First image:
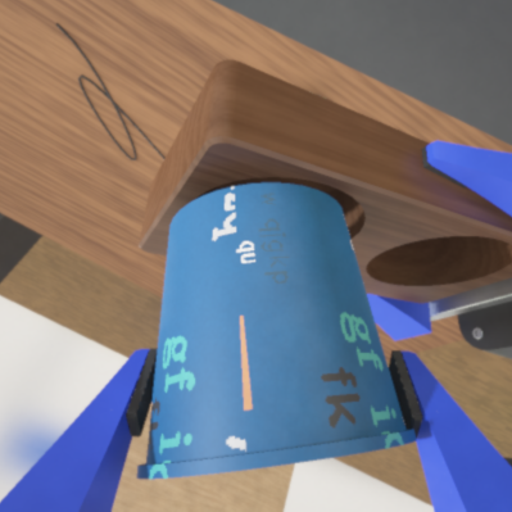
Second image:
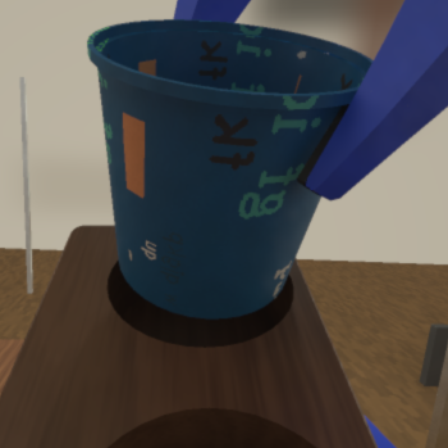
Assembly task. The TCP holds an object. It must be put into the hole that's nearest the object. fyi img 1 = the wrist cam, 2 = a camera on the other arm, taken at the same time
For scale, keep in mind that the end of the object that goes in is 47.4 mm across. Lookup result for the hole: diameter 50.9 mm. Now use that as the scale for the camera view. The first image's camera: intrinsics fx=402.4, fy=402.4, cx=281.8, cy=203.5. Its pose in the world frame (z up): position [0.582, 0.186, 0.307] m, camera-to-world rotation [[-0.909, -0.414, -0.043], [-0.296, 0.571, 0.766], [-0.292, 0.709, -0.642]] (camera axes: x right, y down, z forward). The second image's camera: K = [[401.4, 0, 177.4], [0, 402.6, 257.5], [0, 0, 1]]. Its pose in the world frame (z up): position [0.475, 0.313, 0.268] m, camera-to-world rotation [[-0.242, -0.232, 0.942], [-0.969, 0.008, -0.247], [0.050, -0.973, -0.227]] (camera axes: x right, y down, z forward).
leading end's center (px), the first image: (258, 229)
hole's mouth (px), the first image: (276, 224)
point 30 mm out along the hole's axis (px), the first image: (274, 331)
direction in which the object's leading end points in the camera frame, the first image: [-0.11, -0.86, 0.49]
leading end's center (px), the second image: (202, 255)
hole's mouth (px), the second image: (199, 278)
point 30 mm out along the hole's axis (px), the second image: (203, 176)
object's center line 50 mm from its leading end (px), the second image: (230, 67)
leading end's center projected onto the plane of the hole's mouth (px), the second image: (202, 266)
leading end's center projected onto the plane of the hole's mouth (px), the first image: (258, 218)
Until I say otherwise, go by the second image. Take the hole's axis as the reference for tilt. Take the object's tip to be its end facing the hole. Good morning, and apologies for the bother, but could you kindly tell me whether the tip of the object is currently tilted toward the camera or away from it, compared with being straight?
Away
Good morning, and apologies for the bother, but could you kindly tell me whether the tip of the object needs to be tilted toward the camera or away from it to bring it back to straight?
Toward
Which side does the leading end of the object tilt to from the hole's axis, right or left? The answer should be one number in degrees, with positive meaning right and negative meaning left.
-5
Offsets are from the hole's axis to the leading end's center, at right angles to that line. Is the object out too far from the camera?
Yes
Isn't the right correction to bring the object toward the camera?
Yes
